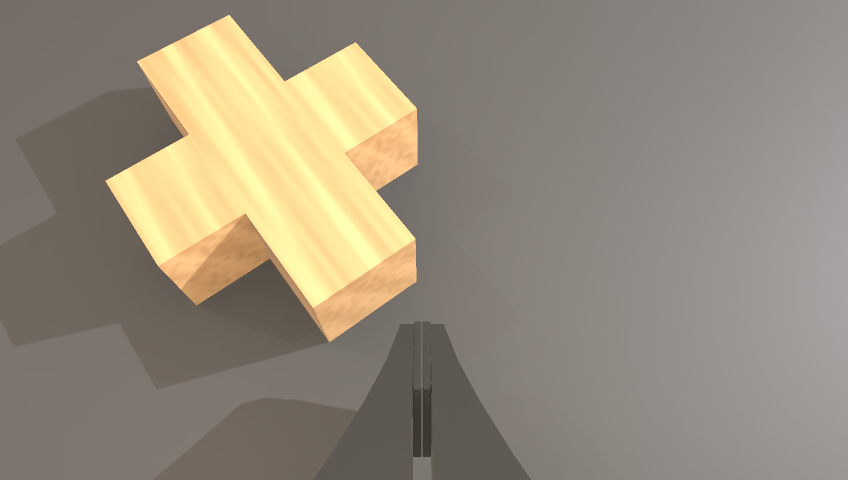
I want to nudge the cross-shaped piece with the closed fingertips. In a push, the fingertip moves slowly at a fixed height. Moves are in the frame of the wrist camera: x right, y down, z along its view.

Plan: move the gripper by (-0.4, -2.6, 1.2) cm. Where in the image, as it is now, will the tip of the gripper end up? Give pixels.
(402, 228)

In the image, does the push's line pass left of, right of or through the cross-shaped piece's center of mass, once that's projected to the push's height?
Right of it

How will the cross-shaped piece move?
It slides, and turns counterclockwise by about 10° (seen from above).
